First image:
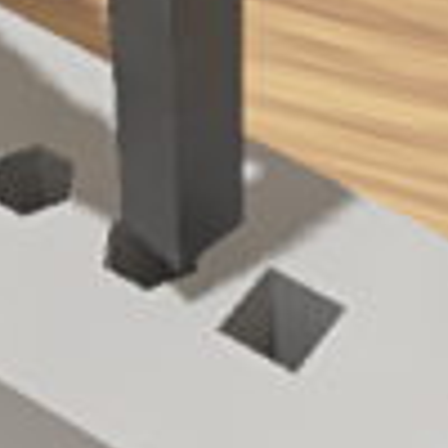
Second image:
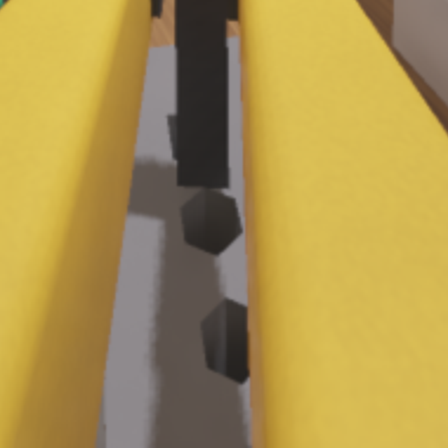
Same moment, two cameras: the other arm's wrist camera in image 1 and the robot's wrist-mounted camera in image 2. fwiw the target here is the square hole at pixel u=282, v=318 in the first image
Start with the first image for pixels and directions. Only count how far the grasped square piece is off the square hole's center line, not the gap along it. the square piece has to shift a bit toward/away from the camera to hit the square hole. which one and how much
toward, 9.4 mm

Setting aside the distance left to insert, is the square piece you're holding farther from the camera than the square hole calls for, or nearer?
Farther

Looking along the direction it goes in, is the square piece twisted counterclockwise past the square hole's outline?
No.

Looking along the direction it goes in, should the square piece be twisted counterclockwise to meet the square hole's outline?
Yes.

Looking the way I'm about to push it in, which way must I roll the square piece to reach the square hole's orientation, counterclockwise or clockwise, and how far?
Counterclockwise, 12.6°.

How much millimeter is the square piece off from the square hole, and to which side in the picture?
12.5 mm to the left
